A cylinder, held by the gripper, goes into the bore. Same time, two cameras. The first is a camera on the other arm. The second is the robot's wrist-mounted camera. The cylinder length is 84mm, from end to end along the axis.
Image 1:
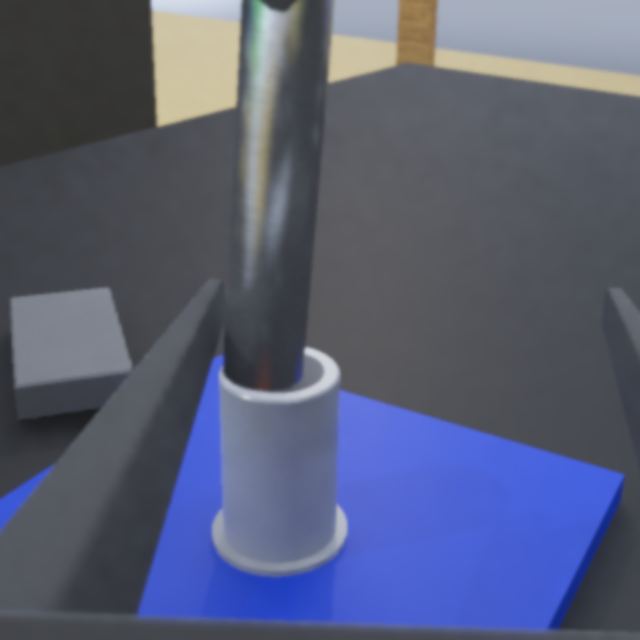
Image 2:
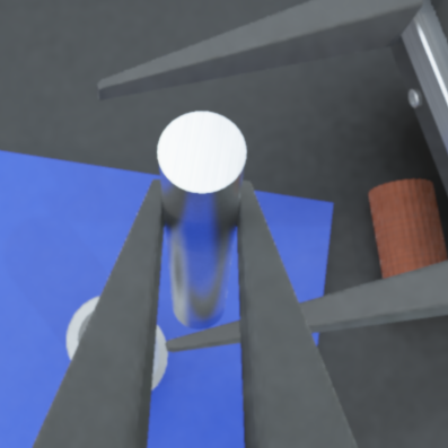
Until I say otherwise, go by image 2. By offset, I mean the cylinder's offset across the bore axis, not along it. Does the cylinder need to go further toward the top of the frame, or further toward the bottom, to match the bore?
Further toward the bottom
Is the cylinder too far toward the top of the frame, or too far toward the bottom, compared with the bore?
Too far toward the top
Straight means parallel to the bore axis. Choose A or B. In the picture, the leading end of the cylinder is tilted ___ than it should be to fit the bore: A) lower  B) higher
A
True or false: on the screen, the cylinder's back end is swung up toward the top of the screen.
True
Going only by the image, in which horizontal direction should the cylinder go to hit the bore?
Leftward
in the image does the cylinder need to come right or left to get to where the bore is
left
